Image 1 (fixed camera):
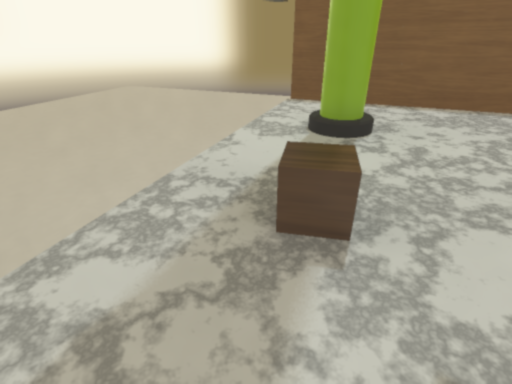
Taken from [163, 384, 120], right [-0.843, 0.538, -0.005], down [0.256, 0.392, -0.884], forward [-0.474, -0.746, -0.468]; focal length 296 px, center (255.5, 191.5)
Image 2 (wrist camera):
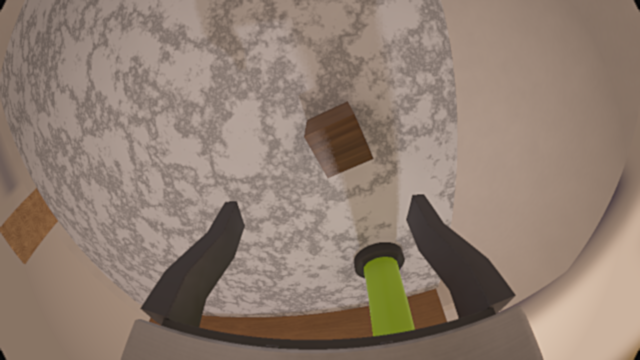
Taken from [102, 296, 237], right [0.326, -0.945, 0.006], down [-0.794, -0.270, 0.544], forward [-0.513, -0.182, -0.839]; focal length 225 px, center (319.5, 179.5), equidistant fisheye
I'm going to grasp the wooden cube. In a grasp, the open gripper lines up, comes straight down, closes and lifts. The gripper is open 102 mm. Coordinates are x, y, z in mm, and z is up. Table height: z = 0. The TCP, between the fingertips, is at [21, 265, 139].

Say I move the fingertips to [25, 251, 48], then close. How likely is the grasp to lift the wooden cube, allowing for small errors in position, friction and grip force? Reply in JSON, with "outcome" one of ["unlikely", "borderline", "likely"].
{"outcome": "borderline"}
